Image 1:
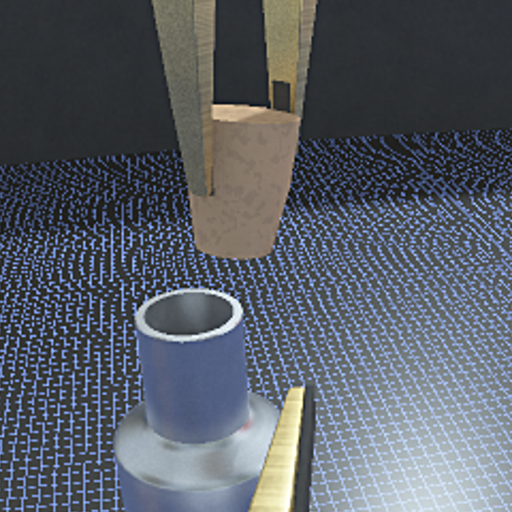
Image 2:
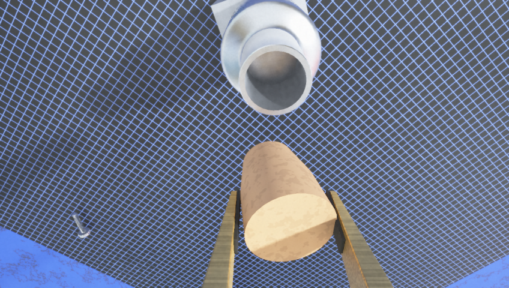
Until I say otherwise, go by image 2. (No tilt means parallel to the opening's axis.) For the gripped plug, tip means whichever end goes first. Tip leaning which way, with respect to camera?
Toward the camera.

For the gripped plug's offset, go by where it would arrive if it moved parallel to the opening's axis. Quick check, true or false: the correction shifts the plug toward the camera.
True

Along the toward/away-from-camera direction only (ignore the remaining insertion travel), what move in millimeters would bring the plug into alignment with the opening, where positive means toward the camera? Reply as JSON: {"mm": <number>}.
{"mm": 23.8}

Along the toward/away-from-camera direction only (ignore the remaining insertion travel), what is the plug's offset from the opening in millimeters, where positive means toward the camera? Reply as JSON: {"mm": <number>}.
{"mm": -23.8}

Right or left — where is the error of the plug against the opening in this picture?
Left

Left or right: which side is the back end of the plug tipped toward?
Right

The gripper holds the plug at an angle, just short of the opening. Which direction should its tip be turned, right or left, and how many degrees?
Right, 9 degrees
